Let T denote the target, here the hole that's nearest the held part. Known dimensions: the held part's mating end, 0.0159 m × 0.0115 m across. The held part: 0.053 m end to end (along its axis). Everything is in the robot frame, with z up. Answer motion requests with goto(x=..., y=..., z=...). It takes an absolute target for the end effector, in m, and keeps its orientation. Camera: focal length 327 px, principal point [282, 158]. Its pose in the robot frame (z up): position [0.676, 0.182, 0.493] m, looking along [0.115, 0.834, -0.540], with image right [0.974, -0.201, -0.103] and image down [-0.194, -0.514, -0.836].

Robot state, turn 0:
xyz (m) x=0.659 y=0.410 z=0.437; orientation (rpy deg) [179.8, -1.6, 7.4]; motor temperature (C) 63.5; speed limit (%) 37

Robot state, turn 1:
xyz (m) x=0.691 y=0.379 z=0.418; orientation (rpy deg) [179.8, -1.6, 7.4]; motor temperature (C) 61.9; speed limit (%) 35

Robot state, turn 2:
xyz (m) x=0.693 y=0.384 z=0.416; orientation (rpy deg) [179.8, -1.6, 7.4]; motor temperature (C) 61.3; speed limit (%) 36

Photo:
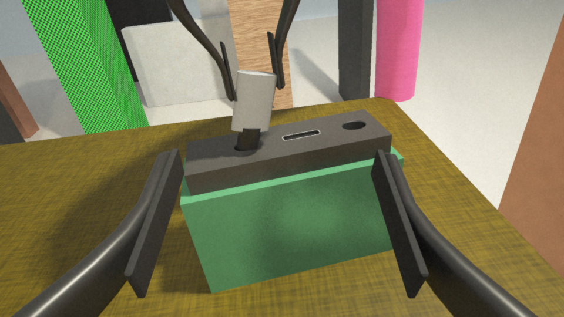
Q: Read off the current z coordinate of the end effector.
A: 0.416 m

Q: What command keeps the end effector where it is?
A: goto(x=0.693, y=0.384, z=0.416)
